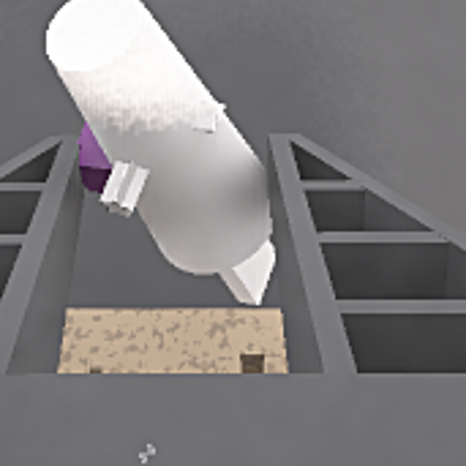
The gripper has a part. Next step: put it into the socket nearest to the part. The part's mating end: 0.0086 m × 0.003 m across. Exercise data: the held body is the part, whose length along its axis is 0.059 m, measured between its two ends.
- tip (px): (258, 278)
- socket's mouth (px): (253, 382)
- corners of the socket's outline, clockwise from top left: (240, 354), (264, 354), (266, 410), (241, 410)
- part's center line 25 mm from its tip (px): (200, 189)
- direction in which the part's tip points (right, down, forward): [0.36, 0.53, 0.77]
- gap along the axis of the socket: 0.017 m
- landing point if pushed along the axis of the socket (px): (254, 333)
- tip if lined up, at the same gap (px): (257, 329)
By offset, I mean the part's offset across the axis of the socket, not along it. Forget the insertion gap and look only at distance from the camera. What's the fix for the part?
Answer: Move it toward the camera.
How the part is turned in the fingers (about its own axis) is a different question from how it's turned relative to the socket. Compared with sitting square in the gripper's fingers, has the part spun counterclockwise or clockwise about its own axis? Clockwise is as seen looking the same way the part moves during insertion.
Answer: clockwise
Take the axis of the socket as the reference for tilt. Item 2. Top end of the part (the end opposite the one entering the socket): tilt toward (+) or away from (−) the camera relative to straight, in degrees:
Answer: 4°
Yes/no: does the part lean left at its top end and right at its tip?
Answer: yes
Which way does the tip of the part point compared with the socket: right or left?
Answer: Right
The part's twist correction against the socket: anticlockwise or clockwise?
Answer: The twist correction is anticlockwise.
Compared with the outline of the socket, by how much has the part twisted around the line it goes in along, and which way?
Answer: Clockwise, 21°.
